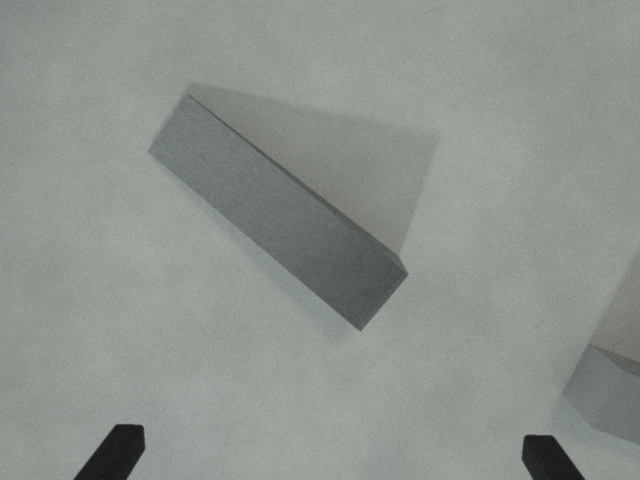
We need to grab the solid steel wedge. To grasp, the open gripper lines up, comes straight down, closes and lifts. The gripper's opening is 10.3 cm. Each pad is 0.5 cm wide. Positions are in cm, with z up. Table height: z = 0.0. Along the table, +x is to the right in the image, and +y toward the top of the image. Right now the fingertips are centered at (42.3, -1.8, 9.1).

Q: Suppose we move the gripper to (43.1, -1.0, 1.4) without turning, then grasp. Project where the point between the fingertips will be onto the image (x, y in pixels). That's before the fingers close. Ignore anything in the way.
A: (350, 314)

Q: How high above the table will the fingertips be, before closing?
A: 1.4 cm

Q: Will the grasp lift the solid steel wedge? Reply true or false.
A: false

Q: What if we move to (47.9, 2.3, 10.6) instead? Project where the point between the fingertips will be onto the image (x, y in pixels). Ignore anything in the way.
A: (583, 323)

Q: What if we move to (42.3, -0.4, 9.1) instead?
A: (331, 395)

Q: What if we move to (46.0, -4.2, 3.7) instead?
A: (425, 414)

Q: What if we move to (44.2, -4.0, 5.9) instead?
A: (385, 442)
